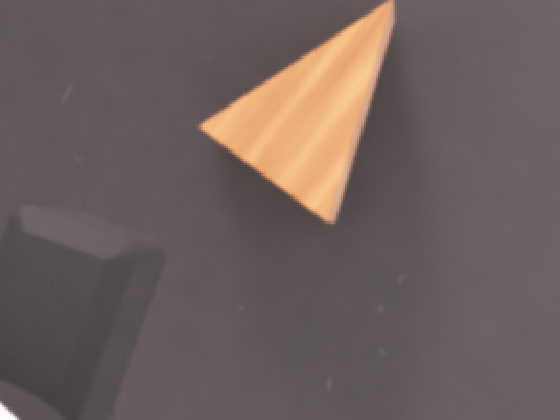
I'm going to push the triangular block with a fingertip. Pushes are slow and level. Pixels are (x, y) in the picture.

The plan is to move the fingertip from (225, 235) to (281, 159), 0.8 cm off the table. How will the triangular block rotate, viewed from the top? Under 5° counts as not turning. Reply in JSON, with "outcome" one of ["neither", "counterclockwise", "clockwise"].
{"outcome": "neither"}
